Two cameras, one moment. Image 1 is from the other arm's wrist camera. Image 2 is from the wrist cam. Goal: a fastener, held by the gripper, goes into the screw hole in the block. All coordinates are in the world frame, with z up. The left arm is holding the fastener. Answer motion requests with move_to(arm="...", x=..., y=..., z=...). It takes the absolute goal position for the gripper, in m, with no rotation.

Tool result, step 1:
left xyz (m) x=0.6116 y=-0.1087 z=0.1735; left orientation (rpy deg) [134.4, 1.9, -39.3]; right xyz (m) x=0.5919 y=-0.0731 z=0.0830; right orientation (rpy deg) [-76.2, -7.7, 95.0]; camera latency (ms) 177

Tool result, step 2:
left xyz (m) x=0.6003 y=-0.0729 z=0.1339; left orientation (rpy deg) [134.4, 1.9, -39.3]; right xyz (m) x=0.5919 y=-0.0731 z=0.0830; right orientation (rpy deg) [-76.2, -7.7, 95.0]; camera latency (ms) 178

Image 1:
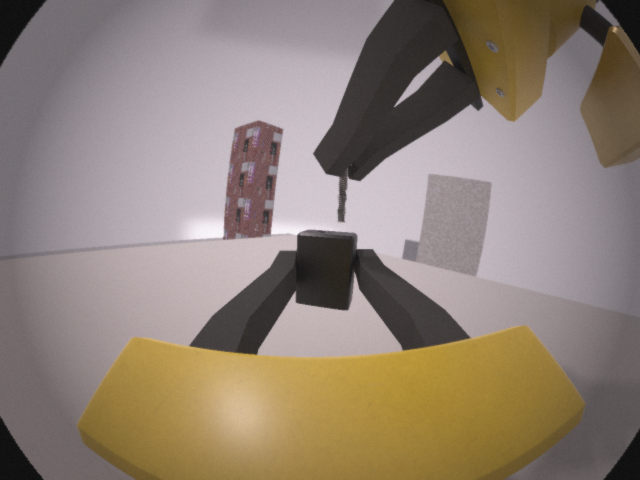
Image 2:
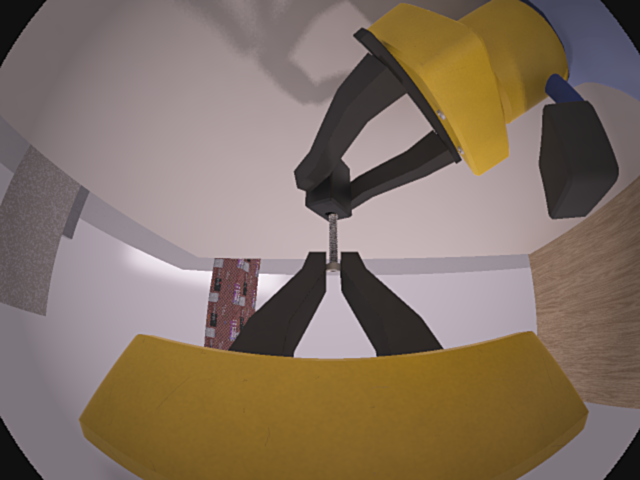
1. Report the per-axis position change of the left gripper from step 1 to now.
x=-0.0113 y=0.0358 z=-0.0396
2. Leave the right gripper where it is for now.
move_to(arm="right", x=0.5919, y=-0.0731, z=0.0830)
